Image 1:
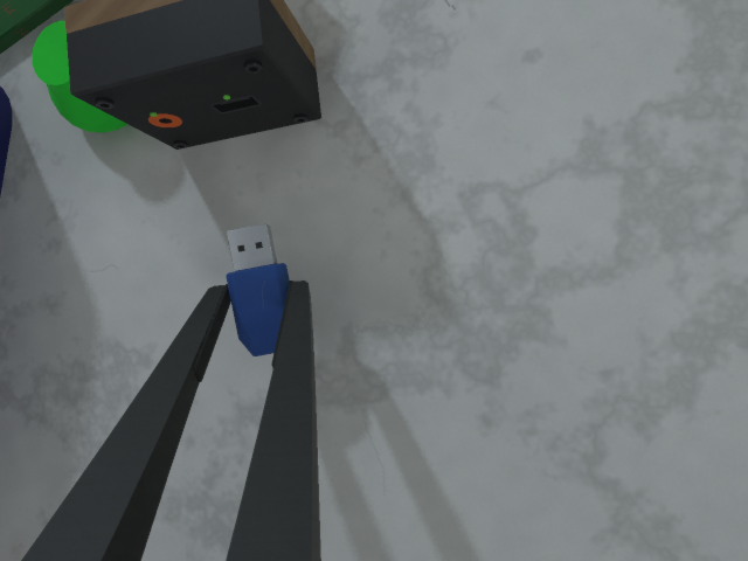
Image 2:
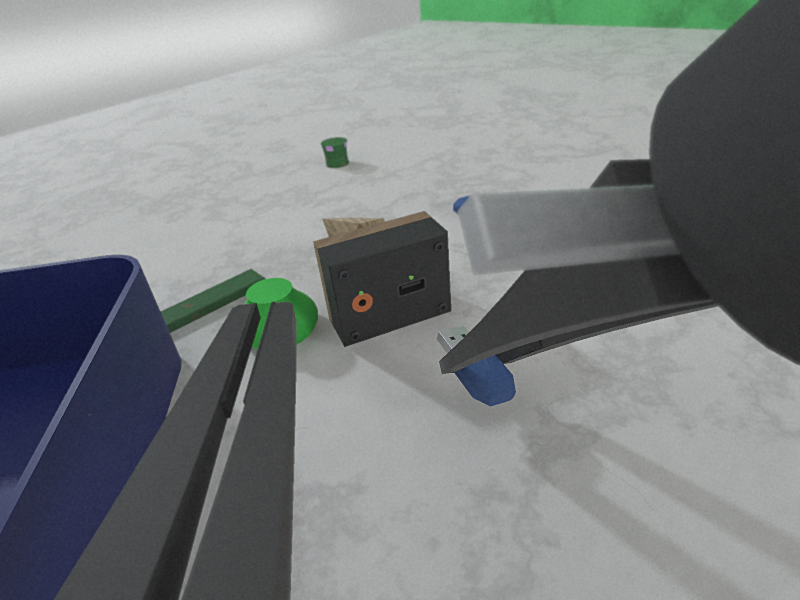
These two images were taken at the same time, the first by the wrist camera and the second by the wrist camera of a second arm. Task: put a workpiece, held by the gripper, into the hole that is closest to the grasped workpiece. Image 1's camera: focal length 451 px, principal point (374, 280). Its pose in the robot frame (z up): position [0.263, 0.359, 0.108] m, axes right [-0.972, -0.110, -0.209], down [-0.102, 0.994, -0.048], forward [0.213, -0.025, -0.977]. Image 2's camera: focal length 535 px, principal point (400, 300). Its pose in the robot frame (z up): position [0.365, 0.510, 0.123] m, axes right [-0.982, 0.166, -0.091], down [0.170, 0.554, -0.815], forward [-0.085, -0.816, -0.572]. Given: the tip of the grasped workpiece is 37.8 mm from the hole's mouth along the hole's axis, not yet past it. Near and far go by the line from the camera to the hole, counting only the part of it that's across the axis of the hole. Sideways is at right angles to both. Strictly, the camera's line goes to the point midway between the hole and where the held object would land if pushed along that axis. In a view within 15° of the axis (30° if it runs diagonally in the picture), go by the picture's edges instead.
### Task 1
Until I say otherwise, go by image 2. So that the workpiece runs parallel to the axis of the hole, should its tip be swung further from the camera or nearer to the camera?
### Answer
Further

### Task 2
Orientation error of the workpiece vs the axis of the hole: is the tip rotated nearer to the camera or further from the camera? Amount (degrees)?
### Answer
Nearer, 7 degrees

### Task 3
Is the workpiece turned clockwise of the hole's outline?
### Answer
Yes.

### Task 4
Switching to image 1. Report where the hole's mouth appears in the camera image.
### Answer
(236, 104)

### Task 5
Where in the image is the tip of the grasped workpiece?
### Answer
(248, 228)

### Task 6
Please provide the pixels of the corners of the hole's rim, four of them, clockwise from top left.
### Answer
(212, 105), (251, 96), (259, 103), (221, 112)

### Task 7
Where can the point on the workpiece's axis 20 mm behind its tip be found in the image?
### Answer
(261, 294)

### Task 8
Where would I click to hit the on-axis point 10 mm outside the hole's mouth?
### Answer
(239, 136)

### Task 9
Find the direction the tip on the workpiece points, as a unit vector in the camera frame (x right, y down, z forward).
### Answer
[-0.18, -0.98, -0.04]

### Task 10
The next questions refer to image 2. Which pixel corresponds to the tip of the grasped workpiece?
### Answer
(449, 332)

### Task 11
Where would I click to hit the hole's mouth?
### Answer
(411, 287)

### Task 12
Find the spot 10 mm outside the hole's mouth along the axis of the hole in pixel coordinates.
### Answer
(421, 298)

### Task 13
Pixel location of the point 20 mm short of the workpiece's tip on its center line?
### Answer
(476, 365)

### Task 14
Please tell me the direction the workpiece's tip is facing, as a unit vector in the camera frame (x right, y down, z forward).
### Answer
[-0.43, -0.58, 0.69]

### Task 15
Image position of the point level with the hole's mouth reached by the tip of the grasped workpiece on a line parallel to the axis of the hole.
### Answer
(411, 287)

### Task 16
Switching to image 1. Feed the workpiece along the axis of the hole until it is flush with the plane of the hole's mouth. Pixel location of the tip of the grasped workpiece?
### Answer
(236, 104)
